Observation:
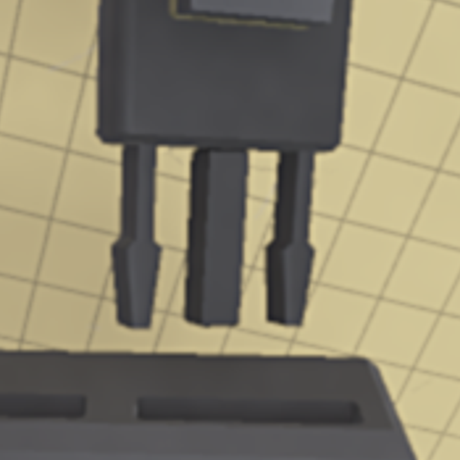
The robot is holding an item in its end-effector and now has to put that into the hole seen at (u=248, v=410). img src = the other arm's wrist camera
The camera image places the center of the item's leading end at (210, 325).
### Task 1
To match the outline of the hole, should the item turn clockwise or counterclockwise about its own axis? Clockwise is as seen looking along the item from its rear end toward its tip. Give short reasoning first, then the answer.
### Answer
Across its tip, its midline runs from (123, 326) to (293, 324)
Matched to the hole, that would run from (117, 322) to (304, 328)
So it's rolled about 22° counterclockwise
So: Clockwise
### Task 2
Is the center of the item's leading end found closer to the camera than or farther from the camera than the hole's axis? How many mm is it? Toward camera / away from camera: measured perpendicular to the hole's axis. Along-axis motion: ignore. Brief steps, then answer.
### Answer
Tip at (210, 325), hole at (248, 410)
Gap along the axis ≈ 6.1 mm
Pushed straight in, it lands at (208, 370)
Its miss has a component of 37.3 px farther from the camera
Scale that way ≈ 3.45 px/mm
Offset = 37.3 / 3.45 = 10.8 mm
So: Farther, 10.8 mm
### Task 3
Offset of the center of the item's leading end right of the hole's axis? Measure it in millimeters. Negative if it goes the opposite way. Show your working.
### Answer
Tip at (210, 325), hole at (248, 410)
Gap along the axis ≈ 6.1 mm
Pushed straight in, it lands at (208, 370)
Its miss has a component of 42.5 px left
Scale that way ≈ 8.17 px/mm
Offset = 42.5 / 8.17 = 5.2 mm
So: -5.2
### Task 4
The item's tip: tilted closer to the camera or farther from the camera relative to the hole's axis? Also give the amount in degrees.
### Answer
Closer, 15°
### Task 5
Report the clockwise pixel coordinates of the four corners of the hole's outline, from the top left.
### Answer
(136, 395), (356, 400), (365, 425), (135, 420)
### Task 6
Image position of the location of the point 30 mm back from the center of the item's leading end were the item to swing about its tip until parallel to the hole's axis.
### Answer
(225, 68)
